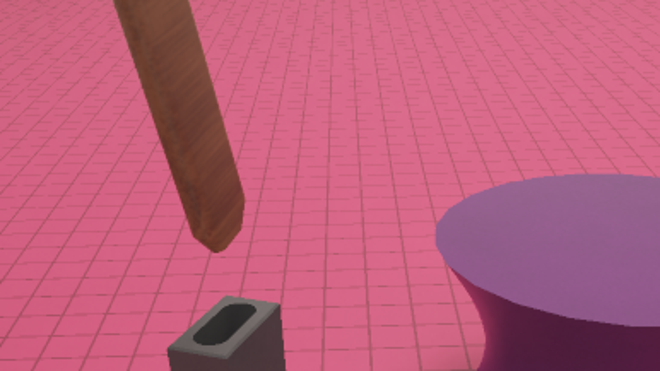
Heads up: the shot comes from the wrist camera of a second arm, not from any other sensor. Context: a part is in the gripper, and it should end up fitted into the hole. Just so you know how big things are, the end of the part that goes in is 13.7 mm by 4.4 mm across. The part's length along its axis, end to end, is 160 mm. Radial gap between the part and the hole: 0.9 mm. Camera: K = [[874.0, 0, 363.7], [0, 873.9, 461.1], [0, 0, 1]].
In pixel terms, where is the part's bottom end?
x=226, y=239
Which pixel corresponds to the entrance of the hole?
x=225, y=323
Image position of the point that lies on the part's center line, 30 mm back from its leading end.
x=165, y=43
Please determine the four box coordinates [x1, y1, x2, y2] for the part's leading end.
[210, 225, 241, 252]
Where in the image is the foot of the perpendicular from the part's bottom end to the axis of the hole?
x=214, y=242
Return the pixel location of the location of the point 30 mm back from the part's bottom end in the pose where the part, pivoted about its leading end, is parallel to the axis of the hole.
x=201, y=33
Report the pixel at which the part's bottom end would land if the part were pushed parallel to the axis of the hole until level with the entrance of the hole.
x=236, y=319
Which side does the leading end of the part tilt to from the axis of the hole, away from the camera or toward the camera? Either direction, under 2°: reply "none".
Away
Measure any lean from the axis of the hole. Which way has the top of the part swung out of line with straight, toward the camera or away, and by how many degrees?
Toward the camera, 5°
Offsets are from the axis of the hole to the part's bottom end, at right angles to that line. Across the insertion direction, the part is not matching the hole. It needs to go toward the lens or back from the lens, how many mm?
Toward the lens, 1 mm.
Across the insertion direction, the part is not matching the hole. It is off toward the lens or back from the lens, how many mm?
Back from the lens, 1 mm.
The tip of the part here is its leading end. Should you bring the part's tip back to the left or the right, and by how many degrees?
The left, 10°
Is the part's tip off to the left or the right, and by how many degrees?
The right, 10°
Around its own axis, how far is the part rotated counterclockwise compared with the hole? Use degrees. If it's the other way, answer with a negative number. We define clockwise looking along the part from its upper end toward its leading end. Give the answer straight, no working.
+1
